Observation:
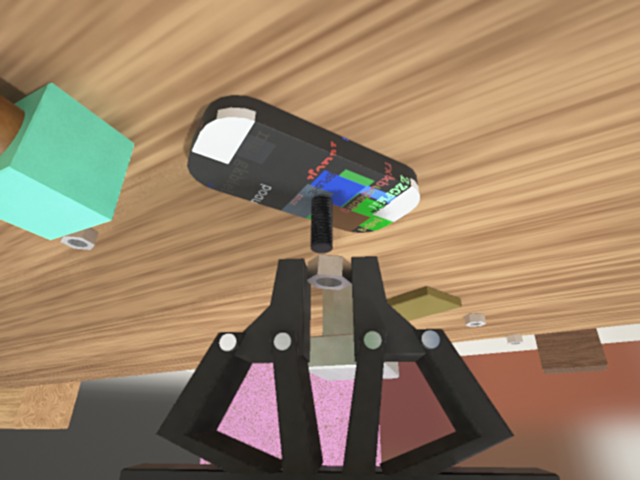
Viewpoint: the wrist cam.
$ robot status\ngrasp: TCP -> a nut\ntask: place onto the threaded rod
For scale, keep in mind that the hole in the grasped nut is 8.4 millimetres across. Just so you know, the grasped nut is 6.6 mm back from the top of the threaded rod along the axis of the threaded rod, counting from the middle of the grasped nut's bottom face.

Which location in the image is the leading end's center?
(330, 262)
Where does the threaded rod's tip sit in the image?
(321, 249)
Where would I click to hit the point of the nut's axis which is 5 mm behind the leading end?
(329, 277)
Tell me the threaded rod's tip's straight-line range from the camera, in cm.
13.2 cm
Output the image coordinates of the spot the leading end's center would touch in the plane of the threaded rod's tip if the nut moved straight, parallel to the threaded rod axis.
(330, 244)
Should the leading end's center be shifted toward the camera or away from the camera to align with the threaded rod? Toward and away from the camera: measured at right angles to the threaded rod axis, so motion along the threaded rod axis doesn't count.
away
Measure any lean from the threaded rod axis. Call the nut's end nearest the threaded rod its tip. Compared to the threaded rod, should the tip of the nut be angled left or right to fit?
Left.
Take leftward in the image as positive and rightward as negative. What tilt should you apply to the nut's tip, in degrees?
4°
